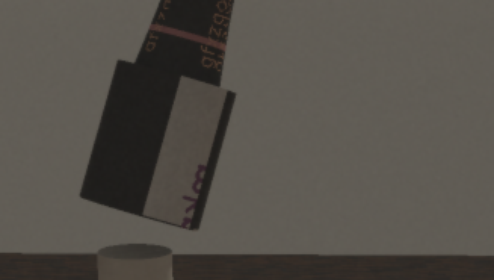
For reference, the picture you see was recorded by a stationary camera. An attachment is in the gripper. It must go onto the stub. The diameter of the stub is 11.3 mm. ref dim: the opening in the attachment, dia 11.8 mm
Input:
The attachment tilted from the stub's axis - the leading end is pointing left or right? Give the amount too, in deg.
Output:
17 deg left
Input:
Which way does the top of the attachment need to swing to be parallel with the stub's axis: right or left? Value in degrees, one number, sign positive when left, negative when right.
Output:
17
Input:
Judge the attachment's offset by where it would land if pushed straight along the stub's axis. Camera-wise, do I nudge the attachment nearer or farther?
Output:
nearer
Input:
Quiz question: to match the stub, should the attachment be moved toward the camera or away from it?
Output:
Toward it
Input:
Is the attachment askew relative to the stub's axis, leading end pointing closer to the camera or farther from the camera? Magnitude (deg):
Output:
10 deg closer
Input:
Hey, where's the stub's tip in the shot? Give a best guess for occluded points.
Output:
(134, 251)
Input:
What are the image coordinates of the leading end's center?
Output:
(138, 214)
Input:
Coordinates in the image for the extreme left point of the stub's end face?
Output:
(97, 252)
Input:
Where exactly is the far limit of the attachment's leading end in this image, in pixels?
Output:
(135, 211)
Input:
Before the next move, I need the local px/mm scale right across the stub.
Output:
6.6
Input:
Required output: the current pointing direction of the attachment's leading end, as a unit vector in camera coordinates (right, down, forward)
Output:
[-0.28, 0.96, -0.07]
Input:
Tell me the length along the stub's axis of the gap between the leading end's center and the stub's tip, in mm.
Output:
4.6
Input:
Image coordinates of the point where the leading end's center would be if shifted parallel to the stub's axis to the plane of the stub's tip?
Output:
(138, 243)
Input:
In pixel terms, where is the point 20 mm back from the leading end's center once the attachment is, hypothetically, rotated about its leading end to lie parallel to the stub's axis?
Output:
(135, 85)
